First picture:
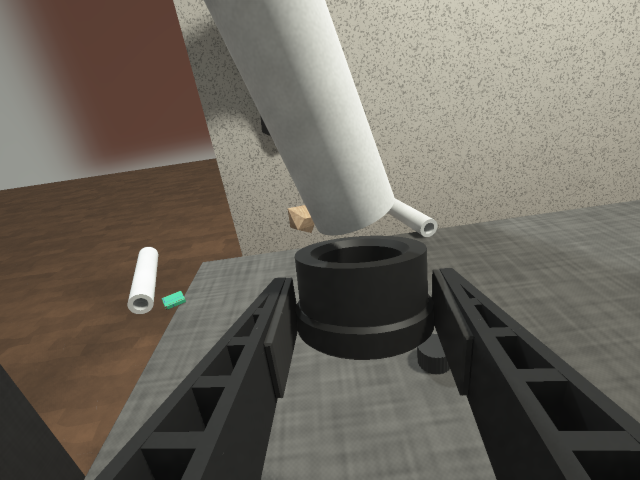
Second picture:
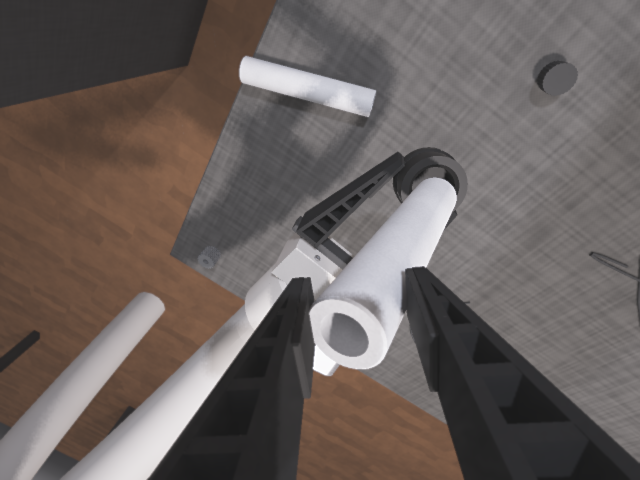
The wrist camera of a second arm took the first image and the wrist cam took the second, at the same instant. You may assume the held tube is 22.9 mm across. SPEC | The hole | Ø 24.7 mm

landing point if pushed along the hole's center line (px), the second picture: (429, 192)
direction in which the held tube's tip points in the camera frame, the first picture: [0.40, 0.80, 0.44]
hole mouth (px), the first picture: (358, 249)
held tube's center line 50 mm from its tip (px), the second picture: (412, 231)
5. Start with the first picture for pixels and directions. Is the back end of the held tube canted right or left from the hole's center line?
left
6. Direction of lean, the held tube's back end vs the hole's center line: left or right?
left
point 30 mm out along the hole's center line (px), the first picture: (351, 143)
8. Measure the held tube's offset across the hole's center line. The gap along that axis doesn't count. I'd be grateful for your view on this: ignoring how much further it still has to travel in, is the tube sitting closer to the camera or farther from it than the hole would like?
closer
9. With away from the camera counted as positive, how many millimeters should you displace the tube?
3.2 mm
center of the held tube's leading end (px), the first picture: (354, 211)
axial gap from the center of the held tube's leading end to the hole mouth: 1.16 cm
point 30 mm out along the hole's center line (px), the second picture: (449, 204)
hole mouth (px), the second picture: (434, 189)
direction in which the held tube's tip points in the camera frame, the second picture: [0.46, -0.39, 0.79]
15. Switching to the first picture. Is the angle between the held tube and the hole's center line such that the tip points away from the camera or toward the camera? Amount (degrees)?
away, 18°
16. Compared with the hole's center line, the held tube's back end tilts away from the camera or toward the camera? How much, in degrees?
toward, 18°
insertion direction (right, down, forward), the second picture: [0.06, -0.40, 0.92]
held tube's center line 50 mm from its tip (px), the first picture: (269, 12)
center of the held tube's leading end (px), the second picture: (434, 198)
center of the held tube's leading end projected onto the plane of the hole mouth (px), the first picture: (357, 251)
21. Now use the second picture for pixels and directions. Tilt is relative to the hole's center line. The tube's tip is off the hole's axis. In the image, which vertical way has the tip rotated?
Up
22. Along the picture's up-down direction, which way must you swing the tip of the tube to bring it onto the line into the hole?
Downward
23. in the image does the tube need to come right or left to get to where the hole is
right
